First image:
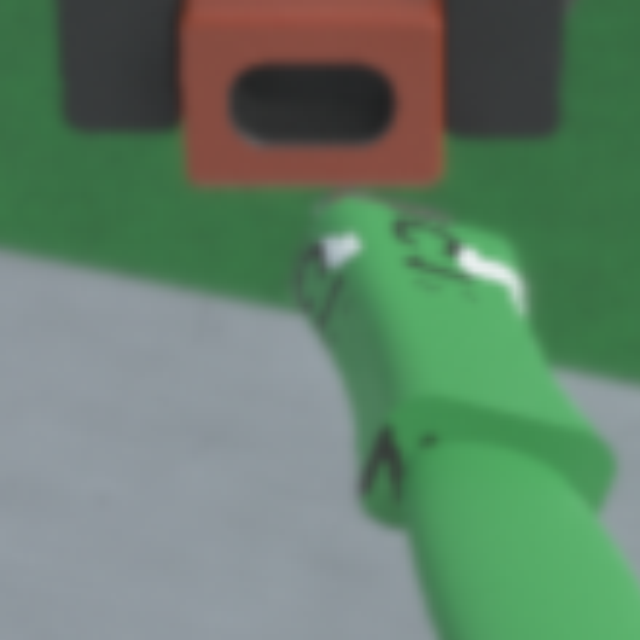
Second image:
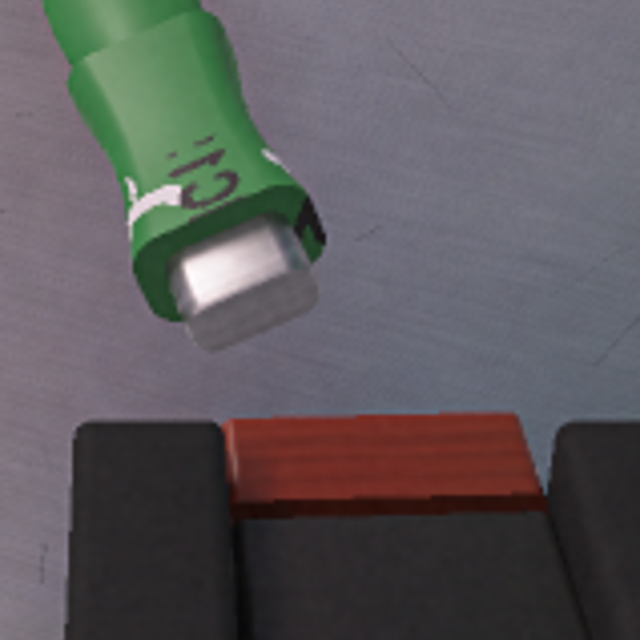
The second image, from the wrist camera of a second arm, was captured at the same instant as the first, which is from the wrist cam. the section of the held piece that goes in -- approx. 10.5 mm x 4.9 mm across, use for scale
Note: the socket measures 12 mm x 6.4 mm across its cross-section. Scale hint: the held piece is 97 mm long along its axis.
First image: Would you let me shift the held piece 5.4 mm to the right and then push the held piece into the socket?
No. That move goes the wrong way. Swing the held piece's back end 10° to the left and 3° further from the camera, pivoting on its tip. Twist it 21° anticlockwise, as seen from its back end. Move the held piece 5.4 mm to the left. Then push it straight in.
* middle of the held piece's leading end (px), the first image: (383, 231)
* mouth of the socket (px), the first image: (311, 105)
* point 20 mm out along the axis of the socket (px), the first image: (305, 233)
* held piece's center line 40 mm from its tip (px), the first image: (509, 530)
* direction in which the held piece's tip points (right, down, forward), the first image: [-0.17, -0.50, 0.85]
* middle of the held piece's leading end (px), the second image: (254, 311)
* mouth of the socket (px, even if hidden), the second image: (364, 493)
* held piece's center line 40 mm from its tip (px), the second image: (138, 41)
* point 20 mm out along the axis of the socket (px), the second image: (327, 314)
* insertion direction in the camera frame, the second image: [0.04, 0.51, -0.86]
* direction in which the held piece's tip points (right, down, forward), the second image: [0.22, 0.54, -0.82]
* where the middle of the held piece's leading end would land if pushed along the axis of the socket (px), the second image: (282, 492)
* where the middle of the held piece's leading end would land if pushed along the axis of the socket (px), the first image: (384, 102)
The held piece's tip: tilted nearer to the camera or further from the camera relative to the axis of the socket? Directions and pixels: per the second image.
further
